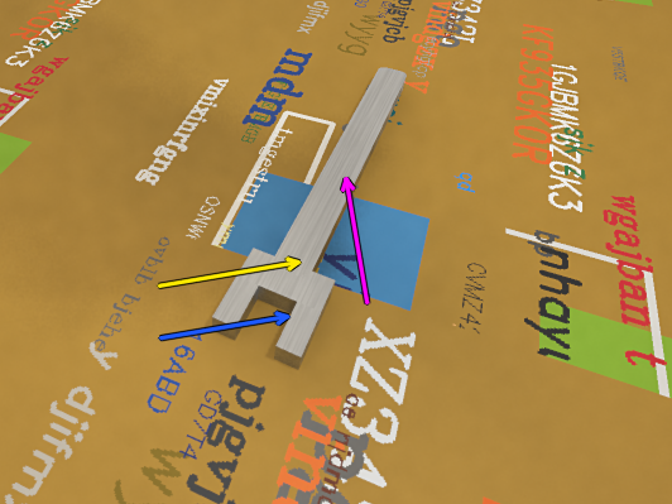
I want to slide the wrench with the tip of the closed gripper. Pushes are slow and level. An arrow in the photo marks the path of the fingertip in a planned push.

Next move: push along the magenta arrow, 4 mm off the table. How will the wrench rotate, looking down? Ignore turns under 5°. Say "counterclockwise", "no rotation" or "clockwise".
no rotation
